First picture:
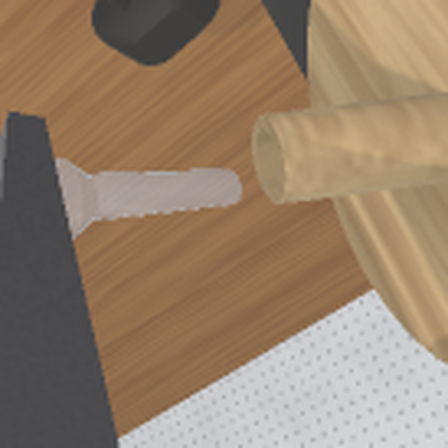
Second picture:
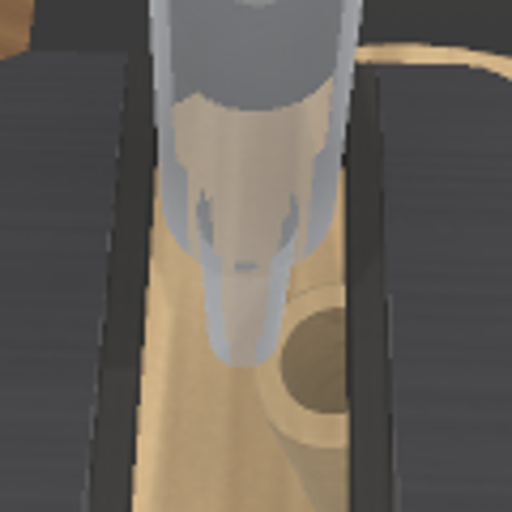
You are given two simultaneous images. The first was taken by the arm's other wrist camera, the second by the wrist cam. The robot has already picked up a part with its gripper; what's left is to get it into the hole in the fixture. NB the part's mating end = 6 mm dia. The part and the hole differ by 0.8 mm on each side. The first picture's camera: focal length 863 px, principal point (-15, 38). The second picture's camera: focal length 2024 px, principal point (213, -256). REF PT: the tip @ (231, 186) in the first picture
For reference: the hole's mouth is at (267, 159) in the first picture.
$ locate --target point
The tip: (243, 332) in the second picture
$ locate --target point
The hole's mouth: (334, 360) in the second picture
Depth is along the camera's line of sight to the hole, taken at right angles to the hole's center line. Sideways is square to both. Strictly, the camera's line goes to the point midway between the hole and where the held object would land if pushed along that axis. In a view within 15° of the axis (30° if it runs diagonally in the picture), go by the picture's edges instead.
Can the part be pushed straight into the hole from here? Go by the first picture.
Not yet. Tilt the part's back end 2.8° down in the image and 15.9° away from the camera, pivoting on its tip. Move the part 3.0 mm up in the image and 4.6 mm towards the camera. Then push it straight in.

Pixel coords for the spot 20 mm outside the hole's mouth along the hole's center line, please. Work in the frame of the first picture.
(121, 178)

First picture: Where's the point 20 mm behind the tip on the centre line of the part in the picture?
(100, 196)

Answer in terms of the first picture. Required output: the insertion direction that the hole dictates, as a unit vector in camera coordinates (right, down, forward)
[0.99, -0.12, 0.06]

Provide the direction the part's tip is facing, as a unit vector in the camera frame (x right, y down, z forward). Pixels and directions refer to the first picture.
[0.95, -0.01, 0.32]

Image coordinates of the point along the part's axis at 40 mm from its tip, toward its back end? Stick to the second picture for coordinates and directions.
(252, 80)

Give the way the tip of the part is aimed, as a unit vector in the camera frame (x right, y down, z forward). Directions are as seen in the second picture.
[0.00, 0.56, 0.83]

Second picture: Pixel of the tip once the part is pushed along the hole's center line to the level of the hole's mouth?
(257, 359)

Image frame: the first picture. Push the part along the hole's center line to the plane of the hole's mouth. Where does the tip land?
(259, 182)

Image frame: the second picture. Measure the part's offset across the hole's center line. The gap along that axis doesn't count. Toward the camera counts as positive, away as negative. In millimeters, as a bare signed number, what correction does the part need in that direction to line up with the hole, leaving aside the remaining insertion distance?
2.8

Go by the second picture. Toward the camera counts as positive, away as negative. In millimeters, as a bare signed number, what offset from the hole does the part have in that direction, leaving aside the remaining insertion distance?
-2.8
